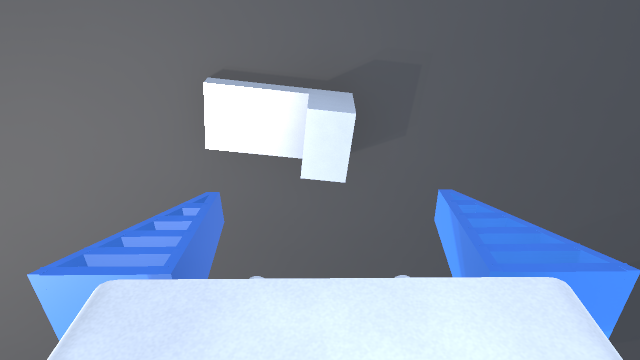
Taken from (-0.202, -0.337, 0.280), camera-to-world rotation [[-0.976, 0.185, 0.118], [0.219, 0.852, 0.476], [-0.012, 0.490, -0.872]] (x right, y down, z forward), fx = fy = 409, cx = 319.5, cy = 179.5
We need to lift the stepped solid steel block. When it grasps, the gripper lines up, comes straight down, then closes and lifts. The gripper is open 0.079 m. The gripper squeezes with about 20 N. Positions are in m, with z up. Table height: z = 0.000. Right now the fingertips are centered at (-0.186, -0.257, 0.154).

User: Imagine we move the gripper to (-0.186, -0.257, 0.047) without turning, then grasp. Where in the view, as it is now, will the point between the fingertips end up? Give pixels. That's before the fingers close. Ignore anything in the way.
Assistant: (327, 108)

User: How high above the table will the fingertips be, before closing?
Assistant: 0.047 m

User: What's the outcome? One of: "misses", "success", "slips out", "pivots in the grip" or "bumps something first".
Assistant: misses

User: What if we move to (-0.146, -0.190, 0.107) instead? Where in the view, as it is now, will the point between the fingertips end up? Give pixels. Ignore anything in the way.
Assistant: (282, 272)

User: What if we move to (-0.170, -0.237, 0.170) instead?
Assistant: (298, 284)
